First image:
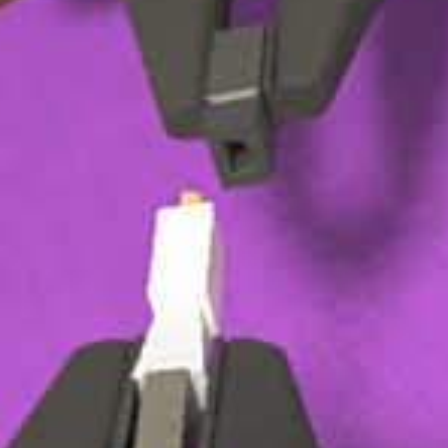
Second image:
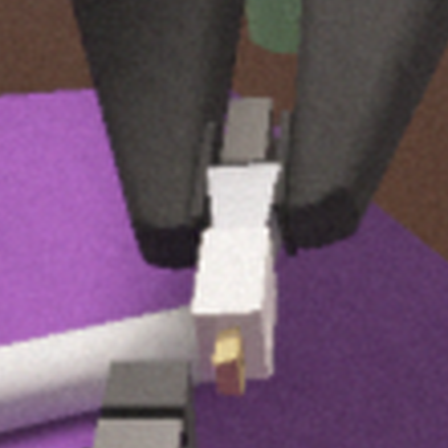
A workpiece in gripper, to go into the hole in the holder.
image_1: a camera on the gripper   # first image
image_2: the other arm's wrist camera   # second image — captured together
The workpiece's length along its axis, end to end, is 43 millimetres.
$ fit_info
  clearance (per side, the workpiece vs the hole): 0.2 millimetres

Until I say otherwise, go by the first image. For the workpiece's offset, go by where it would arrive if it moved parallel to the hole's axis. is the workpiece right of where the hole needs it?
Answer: no
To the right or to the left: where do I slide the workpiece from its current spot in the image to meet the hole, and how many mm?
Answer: To the right, 4.3 mm
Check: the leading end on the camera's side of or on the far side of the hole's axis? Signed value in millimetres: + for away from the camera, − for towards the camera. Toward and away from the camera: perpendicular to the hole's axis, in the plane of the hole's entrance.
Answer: +3.5
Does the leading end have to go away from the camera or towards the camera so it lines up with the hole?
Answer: towards
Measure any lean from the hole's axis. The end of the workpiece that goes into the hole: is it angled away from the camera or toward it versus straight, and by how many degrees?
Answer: Toward the camera, 2.6°
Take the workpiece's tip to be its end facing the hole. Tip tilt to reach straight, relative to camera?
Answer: 2.6° away from the camera.
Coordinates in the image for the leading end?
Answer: [195, 204]
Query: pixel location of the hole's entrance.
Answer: [239, 156]
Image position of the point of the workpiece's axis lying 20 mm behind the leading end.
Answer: [183, 329]
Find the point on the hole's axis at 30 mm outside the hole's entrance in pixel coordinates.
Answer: [221, 332]
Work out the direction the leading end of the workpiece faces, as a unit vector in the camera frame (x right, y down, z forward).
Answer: [-0.05, -0.67, 0.74]
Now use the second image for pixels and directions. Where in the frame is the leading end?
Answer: [227, 378]
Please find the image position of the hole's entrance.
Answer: [154, 403]
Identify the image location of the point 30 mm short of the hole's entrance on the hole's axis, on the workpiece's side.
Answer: [188, 199]
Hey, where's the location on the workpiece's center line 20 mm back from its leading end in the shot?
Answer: [242, 251]
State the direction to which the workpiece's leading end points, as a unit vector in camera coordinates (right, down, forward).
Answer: [0.01, 0.56, -0.83]
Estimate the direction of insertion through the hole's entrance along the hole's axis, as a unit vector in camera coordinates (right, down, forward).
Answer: [0.00, 0.60, -0.80]
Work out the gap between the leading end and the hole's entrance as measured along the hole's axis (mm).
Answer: 5.4
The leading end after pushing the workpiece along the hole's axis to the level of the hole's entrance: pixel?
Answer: [223, 420]
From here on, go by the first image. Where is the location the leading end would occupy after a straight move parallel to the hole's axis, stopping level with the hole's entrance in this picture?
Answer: [198, 176]
